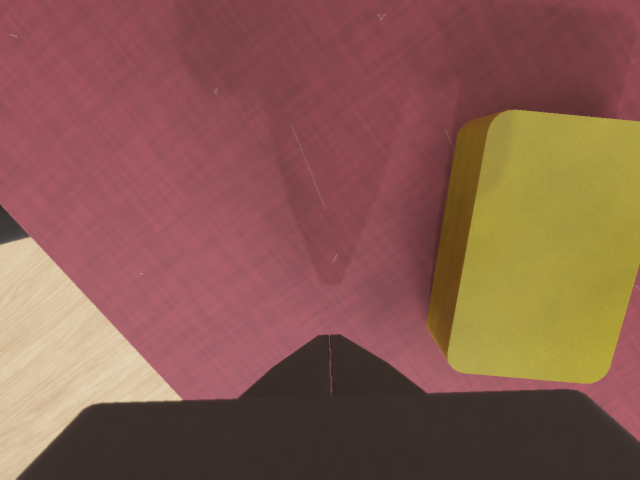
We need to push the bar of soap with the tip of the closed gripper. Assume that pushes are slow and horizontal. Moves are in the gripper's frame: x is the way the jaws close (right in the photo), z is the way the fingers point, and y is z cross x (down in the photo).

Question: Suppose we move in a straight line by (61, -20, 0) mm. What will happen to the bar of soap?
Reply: It slides, and turns counterclockwise by about 15° (seen from above).
